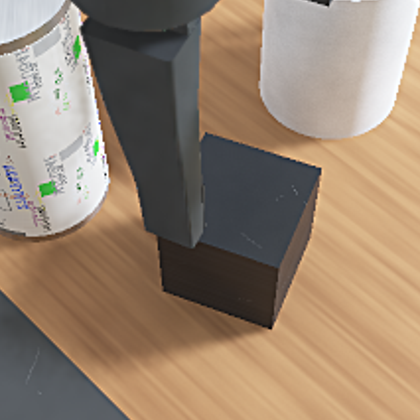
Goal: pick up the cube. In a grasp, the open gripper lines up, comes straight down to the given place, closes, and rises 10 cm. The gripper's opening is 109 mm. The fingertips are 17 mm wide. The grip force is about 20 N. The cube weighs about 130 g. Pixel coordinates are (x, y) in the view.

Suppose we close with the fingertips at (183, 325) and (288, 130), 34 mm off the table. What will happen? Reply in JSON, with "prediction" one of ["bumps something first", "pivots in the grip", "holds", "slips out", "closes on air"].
{"prediction": "holds"}
